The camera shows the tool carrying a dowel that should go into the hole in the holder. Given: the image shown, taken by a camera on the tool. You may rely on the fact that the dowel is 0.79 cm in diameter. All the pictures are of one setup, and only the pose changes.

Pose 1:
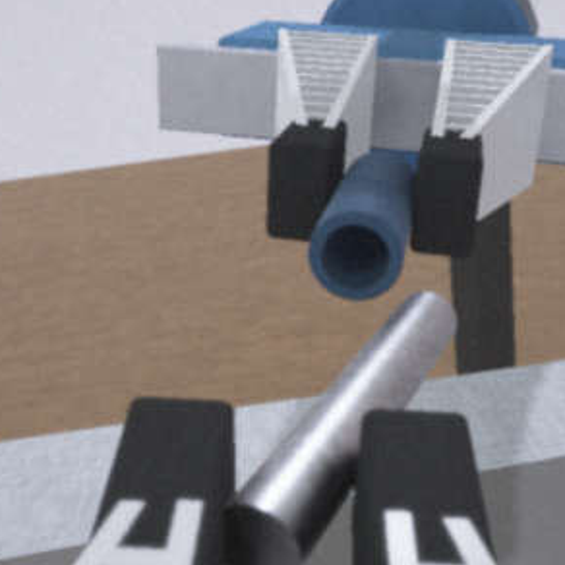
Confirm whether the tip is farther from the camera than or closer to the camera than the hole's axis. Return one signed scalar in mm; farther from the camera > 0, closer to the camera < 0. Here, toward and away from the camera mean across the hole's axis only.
5.3
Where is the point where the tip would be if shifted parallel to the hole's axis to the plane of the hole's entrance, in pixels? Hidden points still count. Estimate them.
(427, 311)

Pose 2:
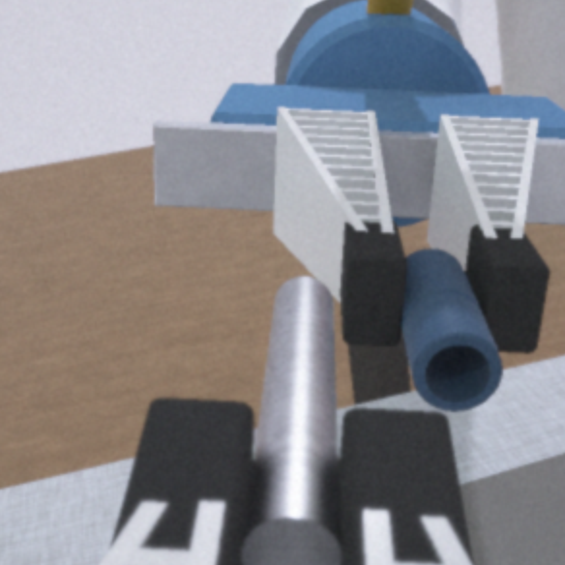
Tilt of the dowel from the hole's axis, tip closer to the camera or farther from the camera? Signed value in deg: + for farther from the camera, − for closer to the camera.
0.0
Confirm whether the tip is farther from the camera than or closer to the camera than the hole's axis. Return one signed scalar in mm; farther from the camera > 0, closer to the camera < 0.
-15.5
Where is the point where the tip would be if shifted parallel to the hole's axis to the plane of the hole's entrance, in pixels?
(304, 295)

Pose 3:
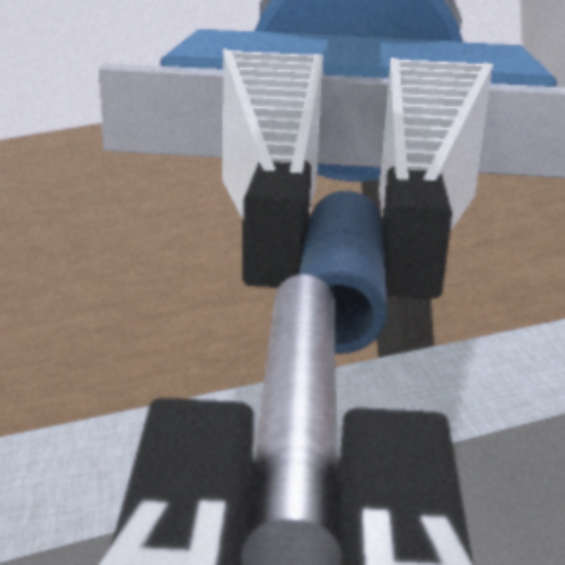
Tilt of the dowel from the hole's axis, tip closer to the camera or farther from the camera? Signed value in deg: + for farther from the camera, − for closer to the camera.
2.2
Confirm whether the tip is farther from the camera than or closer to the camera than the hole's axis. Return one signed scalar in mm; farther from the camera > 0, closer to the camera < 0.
-2.3
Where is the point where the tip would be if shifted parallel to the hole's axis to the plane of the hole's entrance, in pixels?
(304, 295)

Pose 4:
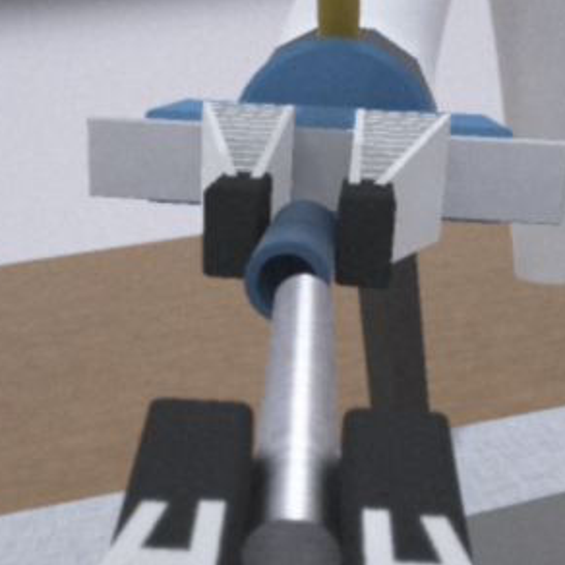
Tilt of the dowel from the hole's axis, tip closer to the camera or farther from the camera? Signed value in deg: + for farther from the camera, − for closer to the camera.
-5.8
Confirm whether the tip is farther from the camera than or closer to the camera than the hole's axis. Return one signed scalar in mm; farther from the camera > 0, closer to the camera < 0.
-1.4
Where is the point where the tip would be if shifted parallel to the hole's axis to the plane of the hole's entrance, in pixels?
(309, 280)

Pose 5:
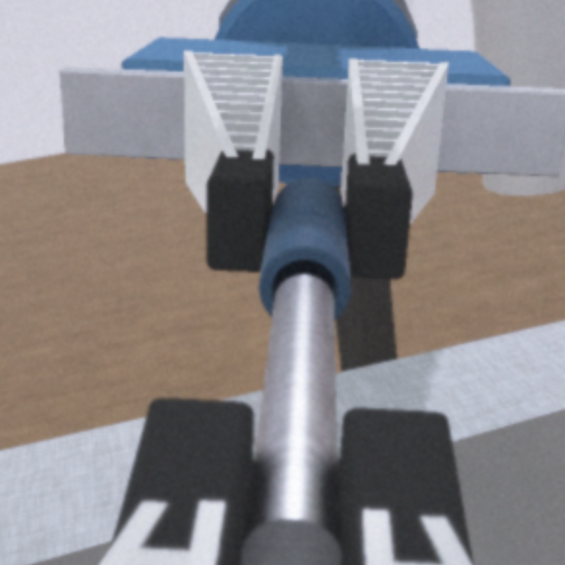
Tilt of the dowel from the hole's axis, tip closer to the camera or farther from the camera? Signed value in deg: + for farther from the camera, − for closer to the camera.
0.0
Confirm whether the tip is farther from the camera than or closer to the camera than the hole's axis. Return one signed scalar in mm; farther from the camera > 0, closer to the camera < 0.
0.0
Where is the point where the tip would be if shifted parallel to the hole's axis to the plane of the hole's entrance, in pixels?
(304, 290)
